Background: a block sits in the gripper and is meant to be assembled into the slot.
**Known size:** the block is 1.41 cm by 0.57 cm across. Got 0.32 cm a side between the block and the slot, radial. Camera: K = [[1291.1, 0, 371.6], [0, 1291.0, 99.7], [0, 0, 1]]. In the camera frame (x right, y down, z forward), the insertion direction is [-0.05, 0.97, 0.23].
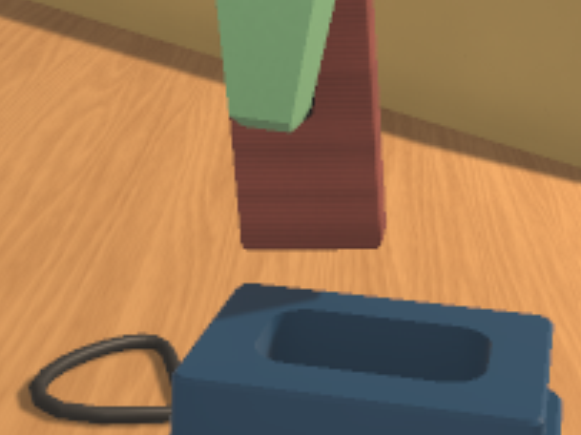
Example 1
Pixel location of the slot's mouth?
(374, 343)
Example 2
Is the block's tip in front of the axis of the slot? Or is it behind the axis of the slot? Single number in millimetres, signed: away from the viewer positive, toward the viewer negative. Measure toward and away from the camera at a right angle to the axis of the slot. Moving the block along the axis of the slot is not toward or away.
17.2
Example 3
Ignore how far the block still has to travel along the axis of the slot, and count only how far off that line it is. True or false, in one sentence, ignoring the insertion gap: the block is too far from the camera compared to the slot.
True, it is too far from the camera.
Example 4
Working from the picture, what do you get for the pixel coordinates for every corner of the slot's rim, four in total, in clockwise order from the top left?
(278, 305), (495, 330), (483, 387), (245, 358)
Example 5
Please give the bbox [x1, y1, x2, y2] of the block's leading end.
[246, 230, 382, 250]
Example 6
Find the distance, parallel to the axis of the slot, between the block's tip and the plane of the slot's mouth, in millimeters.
3.3 mm
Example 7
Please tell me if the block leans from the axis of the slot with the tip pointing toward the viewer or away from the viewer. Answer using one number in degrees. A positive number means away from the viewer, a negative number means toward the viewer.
3.5
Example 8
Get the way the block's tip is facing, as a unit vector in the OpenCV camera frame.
[0.06, 0.96, 0.29]
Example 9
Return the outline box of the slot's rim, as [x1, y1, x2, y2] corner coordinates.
[245, 305, 495, 387]
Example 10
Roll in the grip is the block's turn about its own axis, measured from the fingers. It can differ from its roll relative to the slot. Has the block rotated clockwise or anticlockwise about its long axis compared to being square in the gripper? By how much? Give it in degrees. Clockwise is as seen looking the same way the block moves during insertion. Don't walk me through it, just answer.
anticlockwise, 2.7°
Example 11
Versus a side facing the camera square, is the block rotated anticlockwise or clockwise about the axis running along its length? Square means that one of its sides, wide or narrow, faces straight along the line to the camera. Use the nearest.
clockwise
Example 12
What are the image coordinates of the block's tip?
(315, 240)
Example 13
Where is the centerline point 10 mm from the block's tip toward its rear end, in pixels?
(308, 146)
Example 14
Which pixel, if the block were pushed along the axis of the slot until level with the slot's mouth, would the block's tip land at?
(313, 270)
